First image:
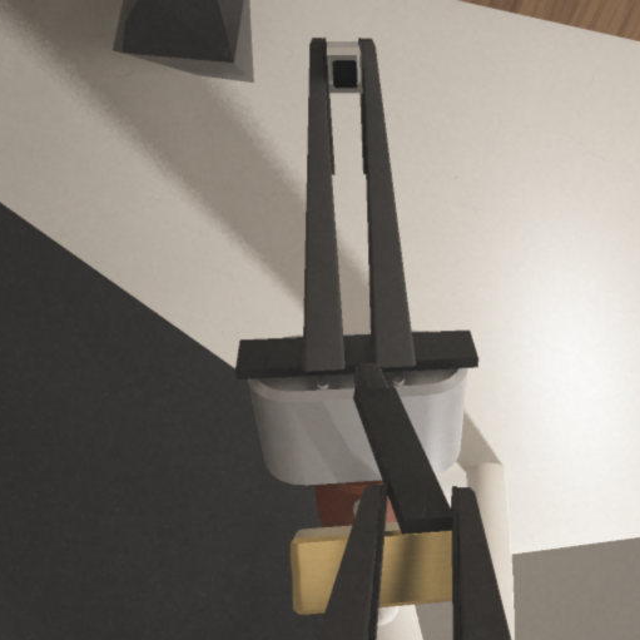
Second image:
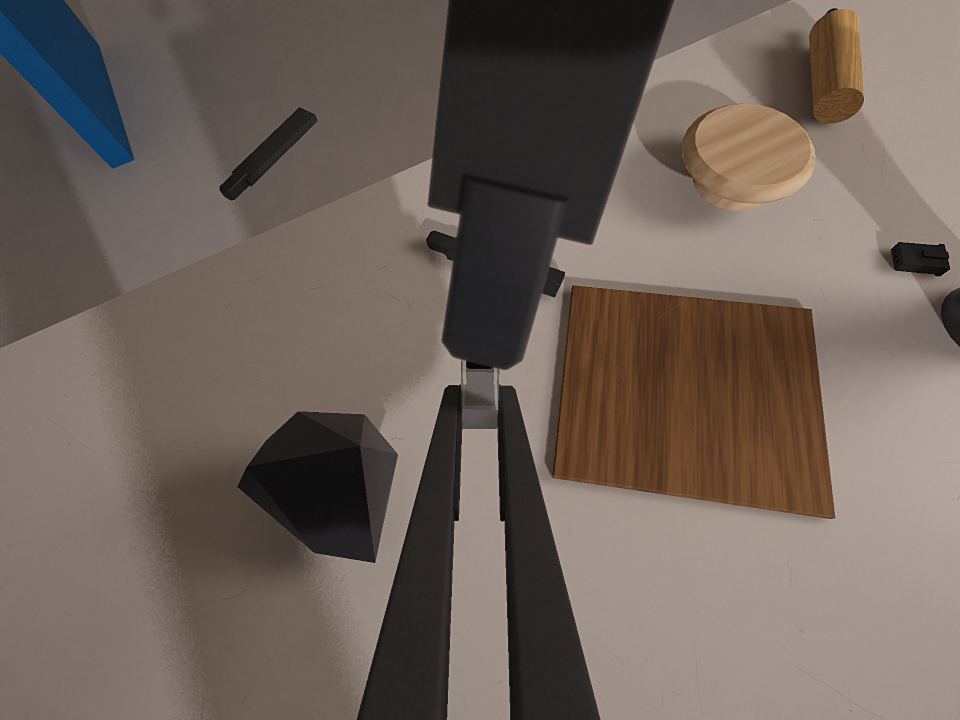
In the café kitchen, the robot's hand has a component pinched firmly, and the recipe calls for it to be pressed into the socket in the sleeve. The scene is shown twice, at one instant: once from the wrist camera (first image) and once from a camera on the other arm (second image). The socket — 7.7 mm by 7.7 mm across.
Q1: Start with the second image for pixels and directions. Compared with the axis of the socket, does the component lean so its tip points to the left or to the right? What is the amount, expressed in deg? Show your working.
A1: Tip at (484, 345)
20 mm back along its center line: (534, 115)
If it were straight, that would be at (487, 113)
The difference has a component of 48.1 px to the right
At about 14.89 px/mm, that's 48.1 / 14.89 = 3.2 mm
Its back end leans asin(3.2 / 20) = 9° that way, so its tip points to the left
Answer: 9° left
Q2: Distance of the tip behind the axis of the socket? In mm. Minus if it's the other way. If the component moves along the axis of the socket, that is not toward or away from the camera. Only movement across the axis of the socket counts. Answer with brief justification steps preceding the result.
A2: Tip at (484, 345), socket at (480, 359)
Gap along the axis ≈ 62.4 mm
Pushed straight in, it lands at (481, 621)
Its miss has a component of 248.3 px toward the viewer
Scale that way ≈ 3.58 px/mm
Offset = 248.3 / 3.58 = 69.4 mm
Answer: -69.4
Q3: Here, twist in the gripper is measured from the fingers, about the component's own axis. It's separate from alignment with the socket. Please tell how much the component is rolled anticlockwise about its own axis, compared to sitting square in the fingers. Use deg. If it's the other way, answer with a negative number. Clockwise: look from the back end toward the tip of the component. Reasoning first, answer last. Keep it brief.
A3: Across its tip, its midline runs from (455, 338) to (513, 353)
Square in the fingers, that would run from (454, 341) to (513, 349)
So it's rolled about 10° clockwise
Answer: -10
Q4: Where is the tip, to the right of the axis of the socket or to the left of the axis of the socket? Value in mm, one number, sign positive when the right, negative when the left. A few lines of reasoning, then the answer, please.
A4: Tip at (484, 345), socket at (480, 359)
Gap along the axis ≈ 62.4 mm
Pushed straight in, it lands at (481, 621)
Its miss has a component of 2.7 px to the right
Scale that way ≈ 4.42 px/mm
Offset = 2.7 / 4.42 = 0.6 mm
Answer: 0.6
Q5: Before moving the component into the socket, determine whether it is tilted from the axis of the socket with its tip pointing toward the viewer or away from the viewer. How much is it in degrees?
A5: 2° toward
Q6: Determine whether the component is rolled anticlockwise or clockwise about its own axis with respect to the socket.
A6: Clockwise
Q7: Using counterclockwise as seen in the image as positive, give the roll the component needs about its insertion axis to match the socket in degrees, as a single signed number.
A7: 10
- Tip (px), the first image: (365, 370)
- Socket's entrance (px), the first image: (345, 74)
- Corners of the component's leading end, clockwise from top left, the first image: (357, 362), (375, 363), (372, 378), (355, 378)
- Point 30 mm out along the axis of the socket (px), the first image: (348, 98)
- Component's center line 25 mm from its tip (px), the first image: (383, 416)
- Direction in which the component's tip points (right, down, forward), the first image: [-0.28, -0.61, 0.74]
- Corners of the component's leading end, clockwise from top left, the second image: (461, 322), (517, 336), (509, 371), (448, 356)
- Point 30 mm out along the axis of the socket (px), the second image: (480, 264)
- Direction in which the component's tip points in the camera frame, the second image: [-0.16, 0.77, 0.62]
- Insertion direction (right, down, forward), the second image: [0.00, 0.75, 0.66]
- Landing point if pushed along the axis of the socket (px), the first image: (356, 279)
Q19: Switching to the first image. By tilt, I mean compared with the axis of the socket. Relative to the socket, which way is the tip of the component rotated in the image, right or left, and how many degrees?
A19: Left, 9 degrees
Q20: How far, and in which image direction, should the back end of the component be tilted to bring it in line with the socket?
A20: 9° to the left
